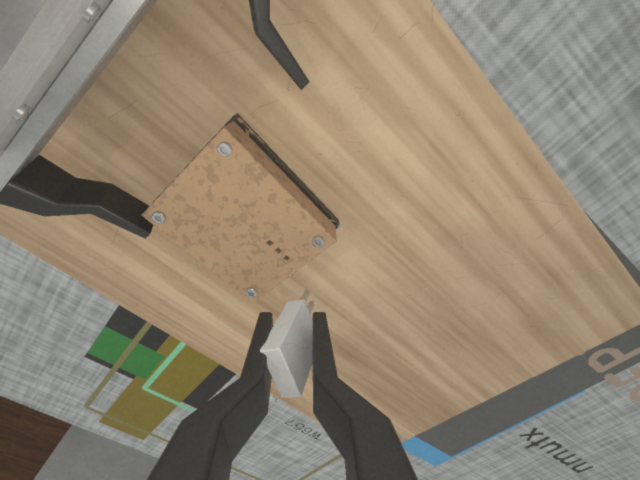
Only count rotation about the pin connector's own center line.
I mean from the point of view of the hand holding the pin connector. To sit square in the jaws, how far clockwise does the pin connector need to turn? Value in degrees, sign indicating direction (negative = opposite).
20
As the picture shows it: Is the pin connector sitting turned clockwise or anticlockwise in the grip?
anticlockwise
